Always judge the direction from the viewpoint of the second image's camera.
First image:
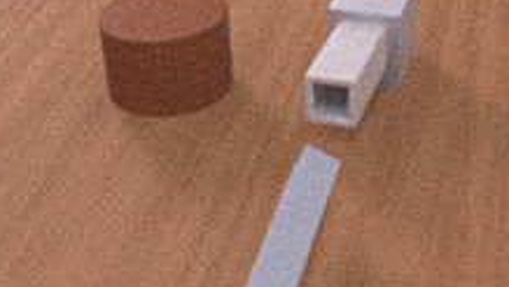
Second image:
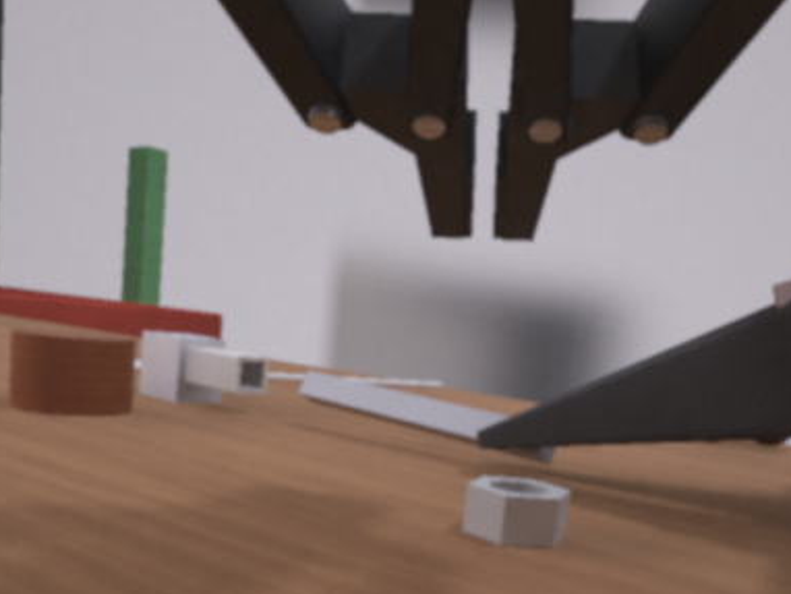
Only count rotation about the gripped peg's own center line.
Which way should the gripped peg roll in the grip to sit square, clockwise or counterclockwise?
Counterclockwise
